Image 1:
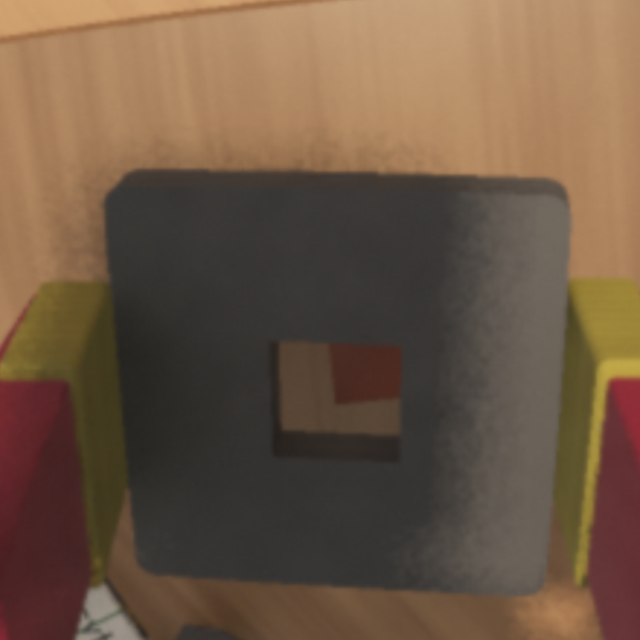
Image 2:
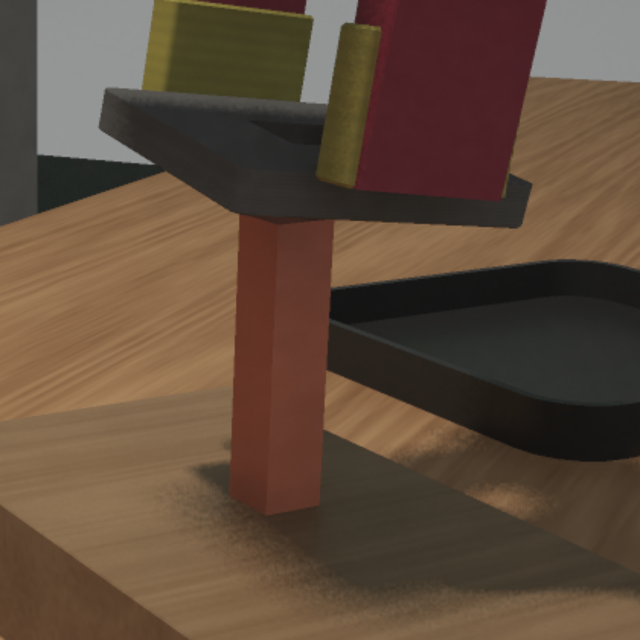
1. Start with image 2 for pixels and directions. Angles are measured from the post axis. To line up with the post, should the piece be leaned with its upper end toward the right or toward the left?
Its upper end should be leaned toward the left.

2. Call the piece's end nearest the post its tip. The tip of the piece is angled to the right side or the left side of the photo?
It is angled to the left side.

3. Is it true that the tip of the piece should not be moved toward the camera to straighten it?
No

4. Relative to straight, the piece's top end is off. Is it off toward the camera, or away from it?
toward

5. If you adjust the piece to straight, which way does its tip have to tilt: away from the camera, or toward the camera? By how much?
Toward the camera, 2 degrees

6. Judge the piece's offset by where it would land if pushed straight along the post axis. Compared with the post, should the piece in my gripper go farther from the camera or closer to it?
It should go farther from the camera.

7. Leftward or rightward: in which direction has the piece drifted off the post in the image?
Rightward

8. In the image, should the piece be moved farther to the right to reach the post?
No
